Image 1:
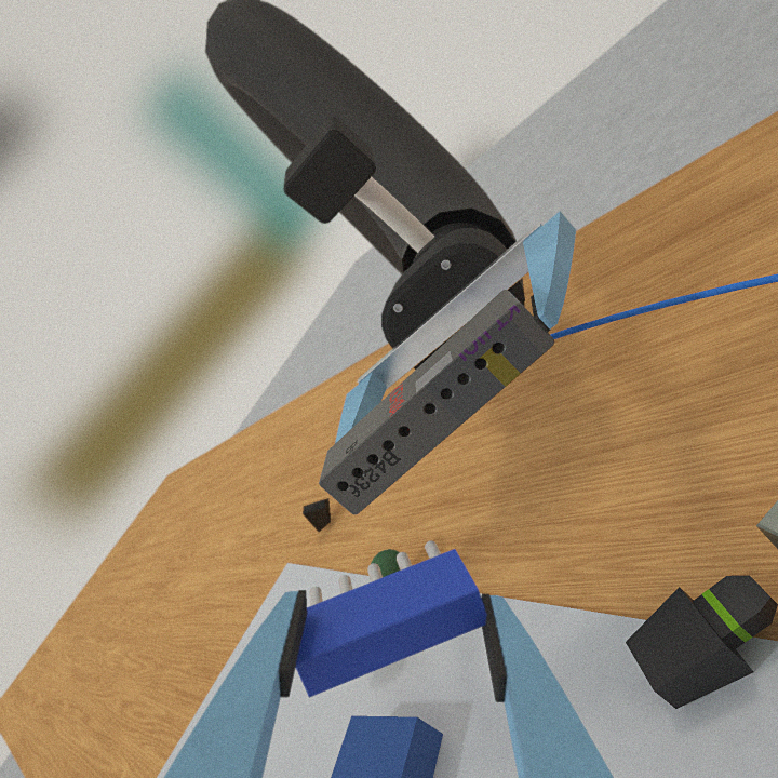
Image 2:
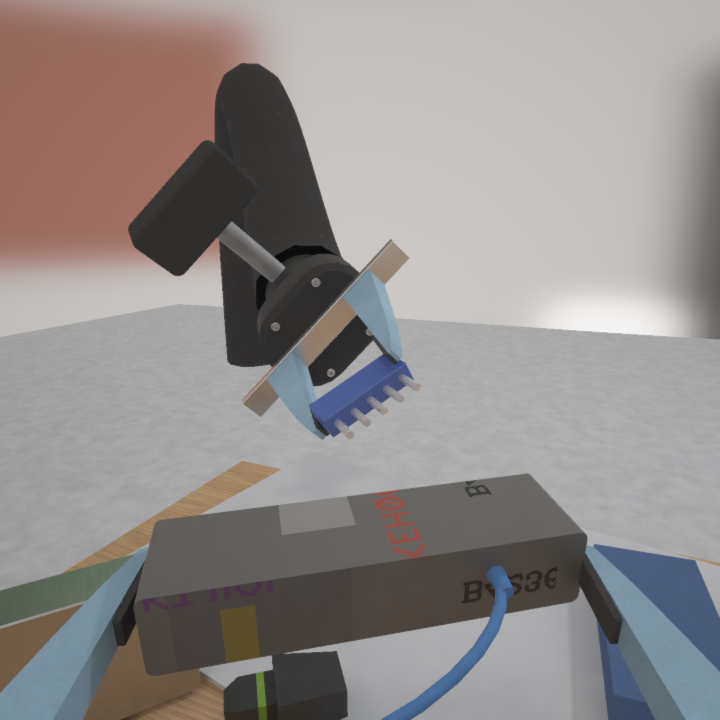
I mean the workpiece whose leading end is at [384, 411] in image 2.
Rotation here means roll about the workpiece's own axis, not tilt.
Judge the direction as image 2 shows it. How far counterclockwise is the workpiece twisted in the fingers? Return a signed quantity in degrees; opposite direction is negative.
-19
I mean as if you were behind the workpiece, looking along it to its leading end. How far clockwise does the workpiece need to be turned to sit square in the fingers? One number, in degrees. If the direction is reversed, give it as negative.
19
